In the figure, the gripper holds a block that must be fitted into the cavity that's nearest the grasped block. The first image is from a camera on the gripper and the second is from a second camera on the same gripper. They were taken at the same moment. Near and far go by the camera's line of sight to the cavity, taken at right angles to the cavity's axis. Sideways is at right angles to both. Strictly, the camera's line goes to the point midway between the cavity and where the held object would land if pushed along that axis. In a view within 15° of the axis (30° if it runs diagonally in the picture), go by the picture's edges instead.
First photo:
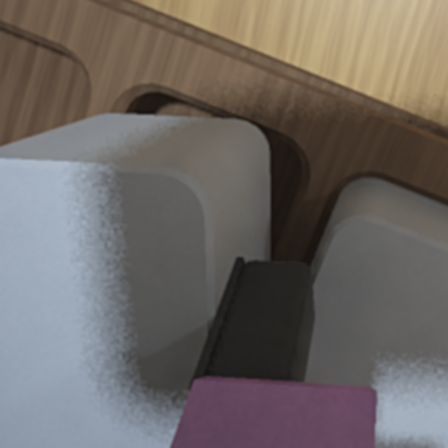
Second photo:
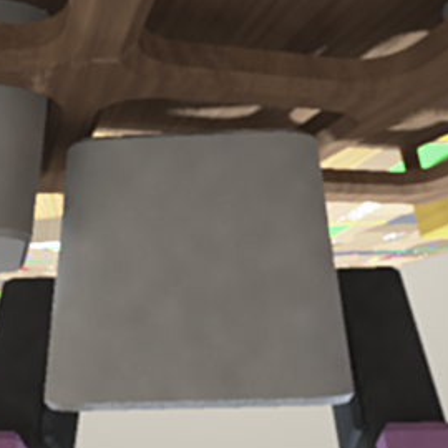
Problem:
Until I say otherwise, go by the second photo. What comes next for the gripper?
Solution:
Roll the block 19.7° clockwise, as seen from its rear end. Then guide it straight in.
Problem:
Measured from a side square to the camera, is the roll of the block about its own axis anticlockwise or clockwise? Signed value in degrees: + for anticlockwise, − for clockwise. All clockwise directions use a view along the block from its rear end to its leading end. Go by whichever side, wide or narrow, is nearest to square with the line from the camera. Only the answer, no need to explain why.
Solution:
+2.3
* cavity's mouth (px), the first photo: (183, 224)
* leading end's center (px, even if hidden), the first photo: (178, 231)
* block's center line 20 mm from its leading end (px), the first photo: (126, 283)
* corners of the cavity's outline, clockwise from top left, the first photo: (129, 82), (311, 154), (233, 354), (66, 289)
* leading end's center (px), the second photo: (197, 172)
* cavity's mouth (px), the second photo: (197, 155)
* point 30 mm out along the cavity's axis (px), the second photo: (205, 344)
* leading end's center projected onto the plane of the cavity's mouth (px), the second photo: (196, 155)
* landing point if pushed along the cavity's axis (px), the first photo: (184, 225)
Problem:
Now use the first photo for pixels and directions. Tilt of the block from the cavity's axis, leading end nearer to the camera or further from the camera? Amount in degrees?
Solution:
0.2° further
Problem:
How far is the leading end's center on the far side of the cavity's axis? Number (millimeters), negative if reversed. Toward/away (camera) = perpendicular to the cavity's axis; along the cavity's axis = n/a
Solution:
-0.1
